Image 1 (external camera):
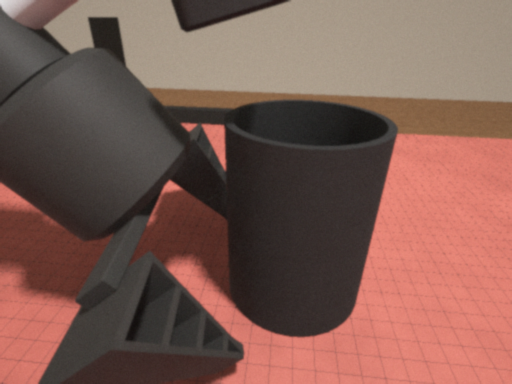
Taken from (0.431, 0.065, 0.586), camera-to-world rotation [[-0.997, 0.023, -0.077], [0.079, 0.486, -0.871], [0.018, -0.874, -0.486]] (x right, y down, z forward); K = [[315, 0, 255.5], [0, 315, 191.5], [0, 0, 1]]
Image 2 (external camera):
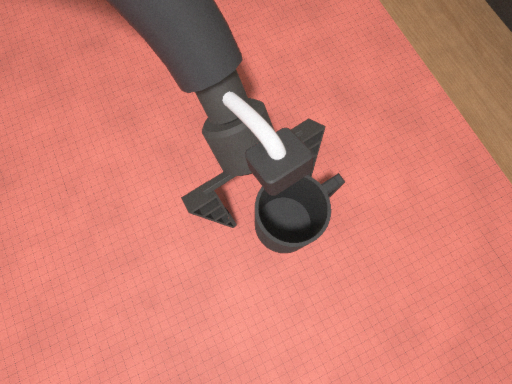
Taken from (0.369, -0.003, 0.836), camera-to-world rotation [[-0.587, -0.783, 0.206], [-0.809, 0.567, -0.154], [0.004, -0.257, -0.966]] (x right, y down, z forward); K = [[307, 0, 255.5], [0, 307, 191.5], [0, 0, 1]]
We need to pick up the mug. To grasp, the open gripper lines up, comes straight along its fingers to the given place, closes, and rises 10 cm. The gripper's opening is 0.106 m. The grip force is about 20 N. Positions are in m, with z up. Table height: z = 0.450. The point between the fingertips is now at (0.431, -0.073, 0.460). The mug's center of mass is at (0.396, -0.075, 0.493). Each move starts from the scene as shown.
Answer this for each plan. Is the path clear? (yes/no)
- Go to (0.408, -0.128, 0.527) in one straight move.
no
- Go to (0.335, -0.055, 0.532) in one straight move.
no
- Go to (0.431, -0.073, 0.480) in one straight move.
yes
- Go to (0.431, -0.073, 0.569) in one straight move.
yes
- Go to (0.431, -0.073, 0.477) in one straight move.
yes
